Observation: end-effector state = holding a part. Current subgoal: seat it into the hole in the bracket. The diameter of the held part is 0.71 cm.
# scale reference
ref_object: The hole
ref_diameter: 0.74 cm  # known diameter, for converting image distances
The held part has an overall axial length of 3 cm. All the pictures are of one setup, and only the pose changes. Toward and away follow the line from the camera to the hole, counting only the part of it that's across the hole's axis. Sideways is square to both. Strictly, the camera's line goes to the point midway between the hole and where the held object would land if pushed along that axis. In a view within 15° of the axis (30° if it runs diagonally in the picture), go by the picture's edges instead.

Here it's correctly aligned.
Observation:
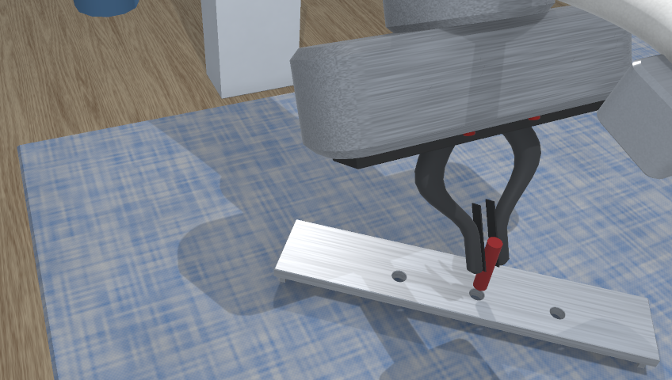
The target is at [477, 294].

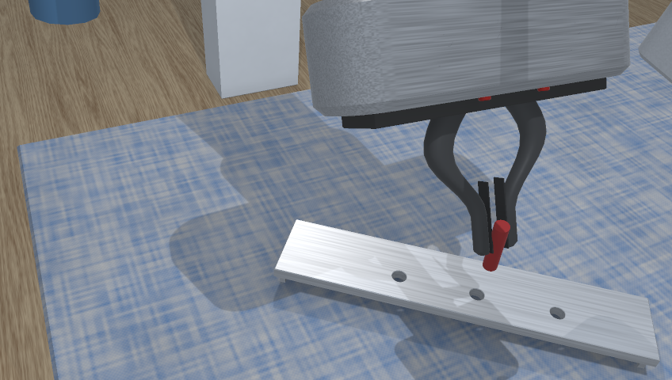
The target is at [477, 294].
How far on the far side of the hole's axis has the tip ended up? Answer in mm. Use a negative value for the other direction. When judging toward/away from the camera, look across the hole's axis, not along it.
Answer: 0.7
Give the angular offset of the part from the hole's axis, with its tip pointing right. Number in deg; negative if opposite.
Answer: 1
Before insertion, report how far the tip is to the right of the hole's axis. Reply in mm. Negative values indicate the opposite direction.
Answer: 1.2
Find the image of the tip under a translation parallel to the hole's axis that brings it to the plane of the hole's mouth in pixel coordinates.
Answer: [479, 294]

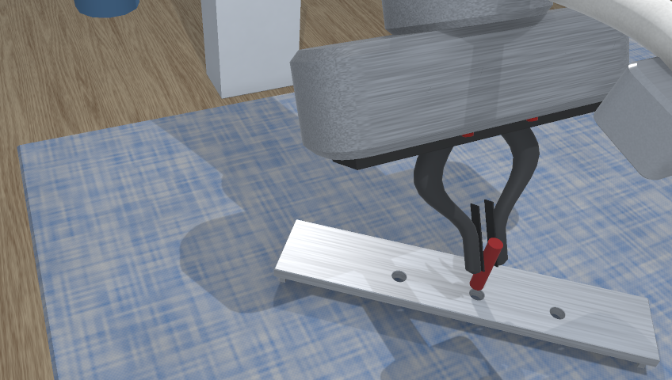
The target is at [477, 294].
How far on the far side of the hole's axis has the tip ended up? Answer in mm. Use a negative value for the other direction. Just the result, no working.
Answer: 0.9
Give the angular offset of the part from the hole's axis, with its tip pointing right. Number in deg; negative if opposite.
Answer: -4
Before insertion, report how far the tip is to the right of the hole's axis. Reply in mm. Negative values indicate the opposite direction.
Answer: -1.7
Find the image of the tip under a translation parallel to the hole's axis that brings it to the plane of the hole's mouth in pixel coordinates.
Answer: [474, 291]

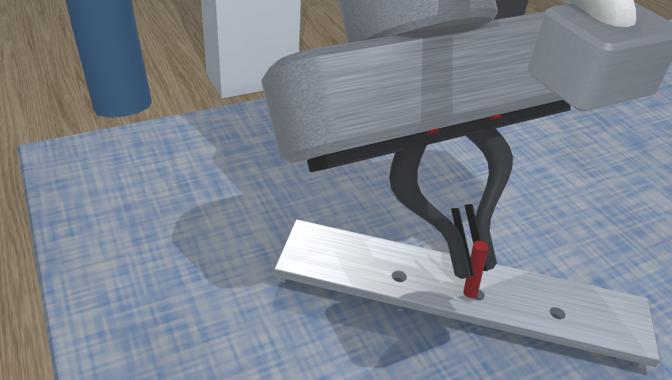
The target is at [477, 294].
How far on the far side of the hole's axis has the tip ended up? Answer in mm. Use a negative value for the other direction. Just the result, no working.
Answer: -3.6
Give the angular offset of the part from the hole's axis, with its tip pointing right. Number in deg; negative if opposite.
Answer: 5
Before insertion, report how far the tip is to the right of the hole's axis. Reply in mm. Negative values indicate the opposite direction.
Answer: -3.2
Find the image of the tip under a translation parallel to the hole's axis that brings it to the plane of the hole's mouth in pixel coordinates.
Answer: [469, 297]

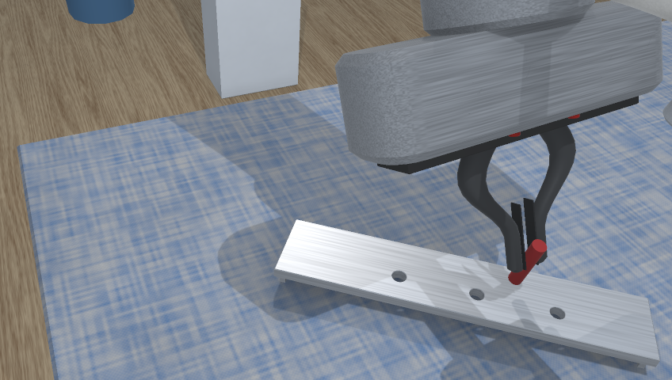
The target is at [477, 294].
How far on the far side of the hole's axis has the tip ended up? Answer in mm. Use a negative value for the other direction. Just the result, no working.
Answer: 11.9
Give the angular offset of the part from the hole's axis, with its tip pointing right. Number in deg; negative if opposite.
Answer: -8
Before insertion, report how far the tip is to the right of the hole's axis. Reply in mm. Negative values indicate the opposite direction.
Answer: 14.4
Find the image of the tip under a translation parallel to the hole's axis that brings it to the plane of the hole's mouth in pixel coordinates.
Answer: [510, 289]

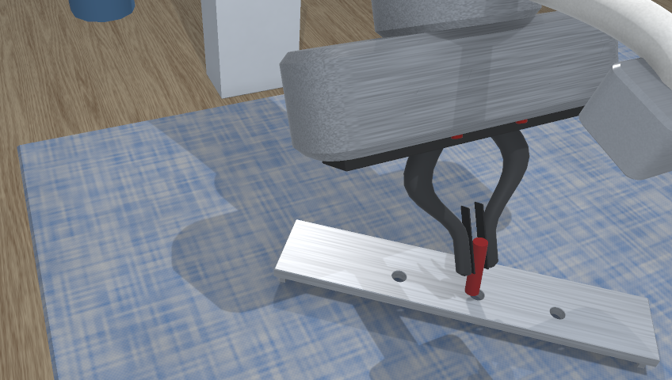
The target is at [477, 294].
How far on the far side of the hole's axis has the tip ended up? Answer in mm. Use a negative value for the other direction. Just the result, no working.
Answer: -2.9
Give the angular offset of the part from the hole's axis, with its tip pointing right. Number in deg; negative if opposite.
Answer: 7
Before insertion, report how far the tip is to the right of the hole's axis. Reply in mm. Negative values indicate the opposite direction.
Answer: -2.8
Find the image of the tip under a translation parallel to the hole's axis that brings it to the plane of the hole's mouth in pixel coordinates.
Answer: [470, 296]

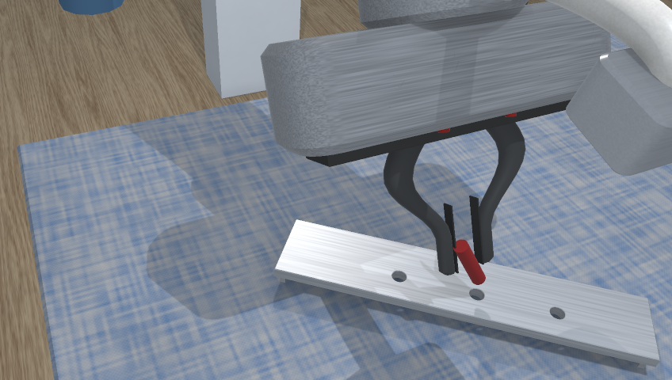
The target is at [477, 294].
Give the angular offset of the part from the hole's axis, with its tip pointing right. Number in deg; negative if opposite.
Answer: 23
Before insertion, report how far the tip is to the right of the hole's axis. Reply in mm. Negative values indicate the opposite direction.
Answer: -1.8
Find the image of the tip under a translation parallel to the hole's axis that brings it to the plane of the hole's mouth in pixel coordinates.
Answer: [473, 293]

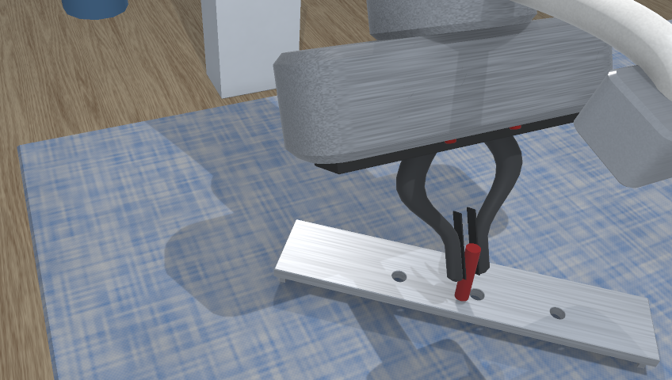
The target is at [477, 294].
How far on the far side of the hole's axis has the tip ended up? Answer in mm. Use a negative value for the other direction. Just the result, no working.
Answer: -7.2
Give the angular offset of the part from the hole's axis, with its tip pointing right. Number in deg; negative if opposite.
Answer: 3
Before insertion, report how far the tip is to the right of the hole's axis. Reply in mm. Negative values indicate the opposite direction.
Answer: -6.7
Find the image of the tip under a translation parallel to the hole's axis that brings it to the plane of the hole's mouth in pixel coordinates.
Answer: [460, 299]
